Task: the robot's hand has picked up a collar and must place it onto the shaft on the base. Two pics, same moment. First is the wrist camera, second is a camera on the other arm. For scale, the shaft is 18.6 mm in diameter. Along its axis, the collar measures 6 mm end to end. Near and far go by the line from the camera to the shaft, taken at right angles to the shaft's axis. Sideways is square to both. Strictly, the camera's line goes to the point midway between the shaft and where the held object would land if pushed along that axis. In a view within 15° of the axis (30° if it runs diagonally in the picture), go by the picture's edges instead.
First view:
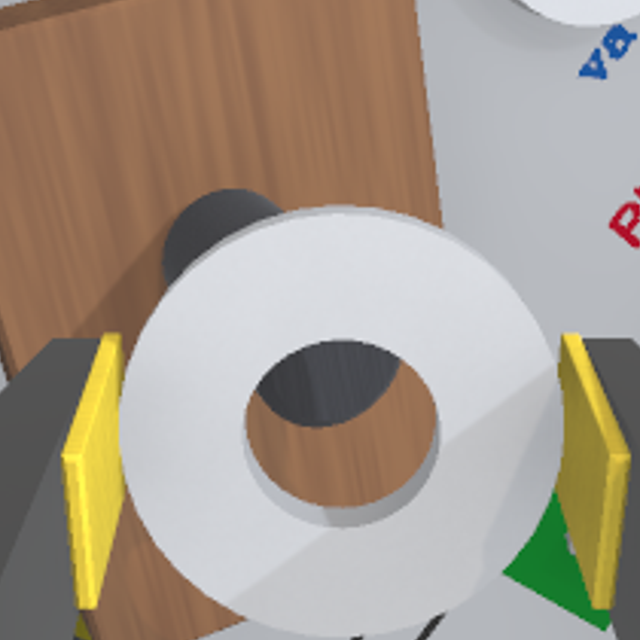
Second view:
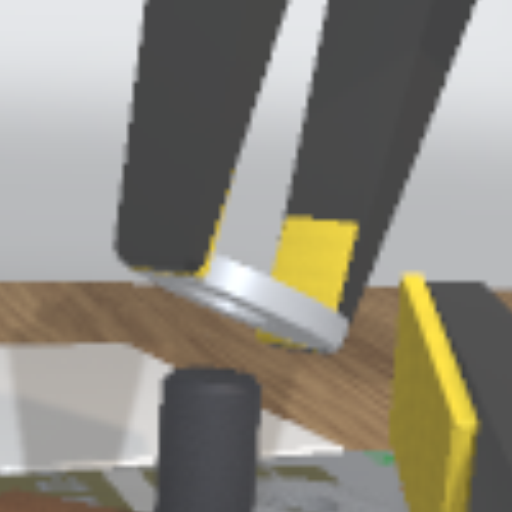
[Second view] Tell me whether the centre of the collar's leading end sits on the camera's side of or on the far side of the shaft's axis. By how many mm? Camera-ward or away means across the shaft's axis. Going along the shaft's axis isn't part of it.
5 mm to the far side
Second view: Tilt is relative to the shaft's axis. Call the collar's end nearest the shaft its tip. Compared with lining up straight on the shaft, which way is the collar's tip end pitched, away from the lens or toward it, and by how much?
Toward the lens, 14°
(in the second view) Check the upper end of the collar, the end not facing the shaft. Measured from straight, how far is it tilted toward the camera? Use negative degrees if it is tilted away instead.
-14°
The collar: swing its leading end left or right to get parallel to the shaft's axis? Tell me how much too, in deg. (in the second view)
20° right
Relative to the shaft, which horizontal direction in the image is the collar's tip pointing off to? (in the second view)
Left
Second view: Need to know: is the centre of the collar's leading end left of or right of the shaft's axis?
Right
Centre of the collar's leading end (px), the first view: [340, 419]
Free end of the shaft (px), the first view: [336, 358]
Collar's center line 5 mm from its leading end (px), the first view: [341, 434]
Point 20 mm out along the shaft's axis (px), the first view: [414, 434]
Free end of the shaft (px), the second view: [212, 375]
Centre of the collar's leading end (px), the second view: [226, 305]
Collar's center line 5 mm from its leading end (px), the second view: [236, 280]
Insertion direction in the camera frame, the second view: [-0.05, 0.98, 0.19]
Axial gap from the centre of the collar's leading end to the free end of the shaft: 12 mm
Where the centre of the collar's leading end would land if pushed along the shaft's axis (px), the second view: [222, 370]
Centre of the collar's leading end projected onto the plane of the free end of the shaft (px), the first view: [296, 373]
